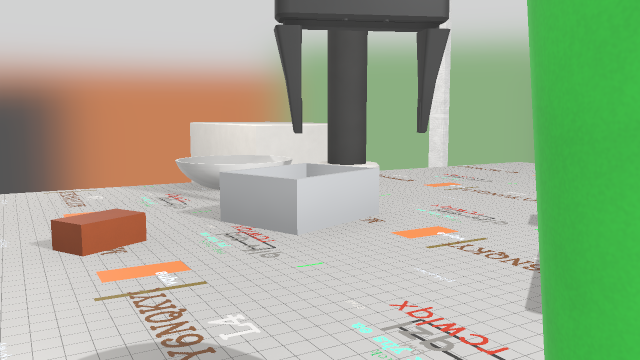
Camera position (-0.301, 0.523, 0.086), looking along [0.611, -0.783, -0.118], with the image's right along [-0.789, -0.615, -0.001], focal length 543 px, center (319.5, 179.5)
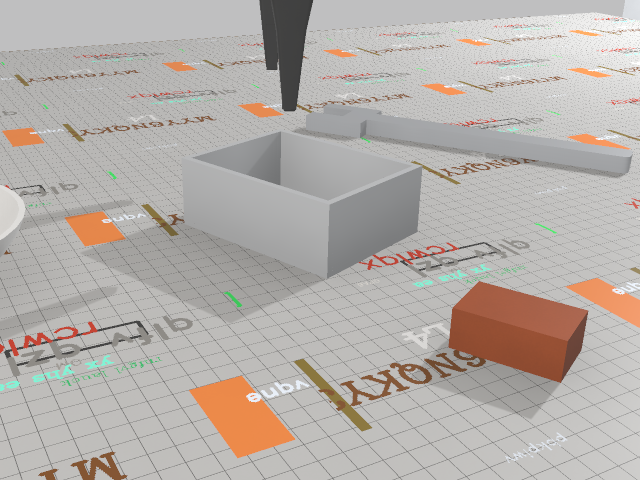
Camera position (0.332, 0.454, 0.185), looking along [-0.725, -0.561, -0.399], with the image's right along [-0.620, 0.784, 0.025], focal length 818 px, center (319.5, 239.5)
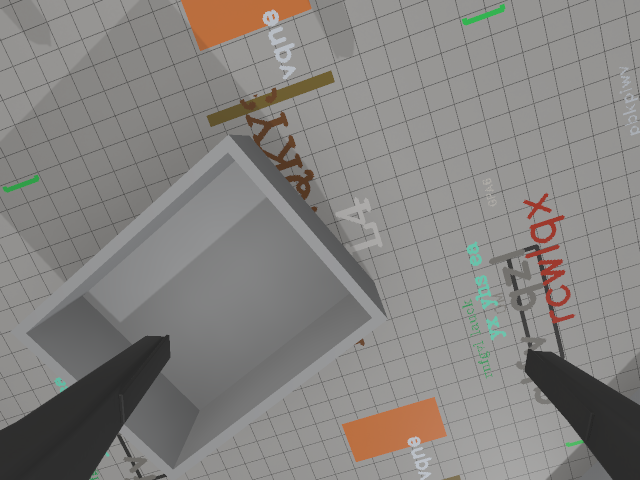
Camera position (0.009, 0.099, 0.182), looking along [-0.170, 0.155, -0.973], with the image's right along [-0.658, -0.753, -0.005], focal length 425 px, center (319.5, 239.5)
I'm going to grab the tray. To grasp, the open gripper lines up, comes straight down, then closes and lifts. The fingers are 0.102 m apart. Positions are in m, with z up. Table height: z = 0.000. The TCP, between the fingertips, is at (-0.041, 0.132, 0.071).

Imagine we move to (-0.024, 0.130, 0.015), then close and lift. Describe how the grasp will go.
It's held firmly, and lifts cleanly.

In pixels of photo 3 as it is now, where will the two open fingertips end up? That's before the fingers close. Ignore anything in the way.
(192, 249) and (442, 259)
